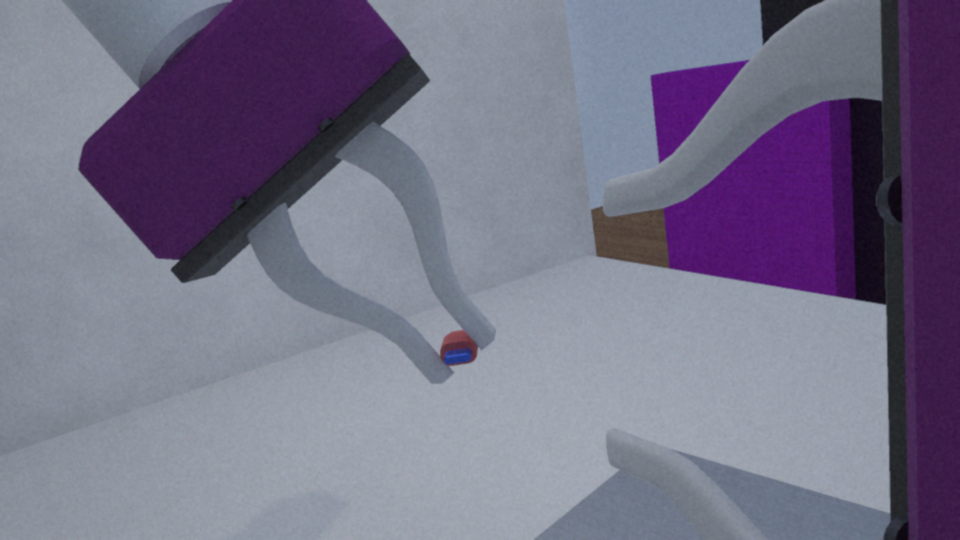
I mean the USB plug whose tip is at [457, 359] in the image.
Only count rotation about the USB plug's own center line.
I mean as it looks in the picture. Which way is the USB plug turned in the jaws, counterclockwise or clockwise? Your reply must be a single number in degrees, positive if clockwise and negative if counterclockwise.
31
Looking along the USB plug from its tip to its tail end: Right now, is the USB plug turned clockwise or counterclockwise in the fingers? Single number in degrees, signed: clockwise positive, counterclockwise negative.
31
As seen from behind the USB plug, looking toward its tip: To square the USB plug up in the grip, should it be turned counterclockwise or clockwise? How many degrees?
31° clockwise
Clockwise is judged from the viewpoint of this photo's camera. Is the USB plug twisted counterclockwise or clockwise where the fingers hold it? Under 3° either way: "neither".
clockwise
